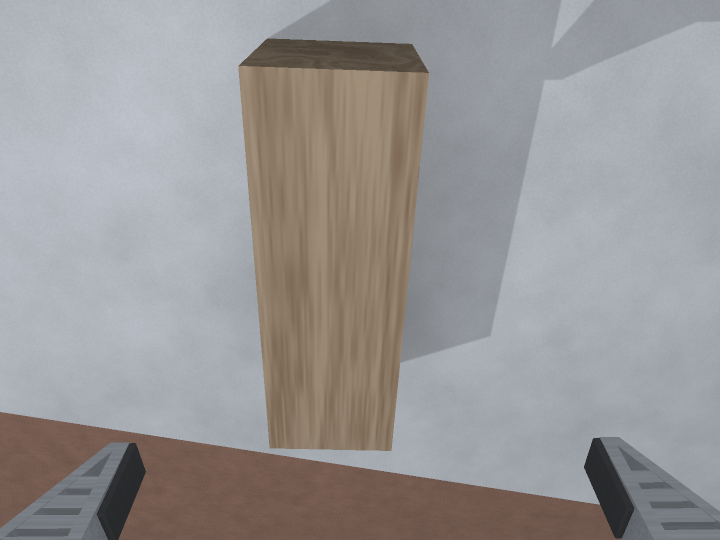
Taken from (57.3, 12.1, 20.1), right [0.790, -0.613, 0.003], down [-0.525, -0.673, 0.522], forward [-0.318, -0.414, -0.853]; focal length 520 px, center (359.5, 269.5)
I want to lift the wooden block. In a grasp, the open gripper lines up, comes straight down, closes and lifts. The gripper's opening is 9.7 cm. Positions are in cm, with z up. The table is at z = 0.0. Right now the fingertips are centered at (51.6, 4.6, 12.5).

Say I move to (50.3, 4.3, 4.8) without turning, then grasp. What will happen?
It's held firmly, and lifts cleanly.

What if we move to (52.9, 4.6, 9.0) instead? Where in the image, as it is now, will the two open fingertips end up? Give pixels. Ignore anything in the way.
(217, 330) and (580, 326)

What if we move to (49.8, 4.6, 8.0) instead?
(153, 358) and (473, 355)
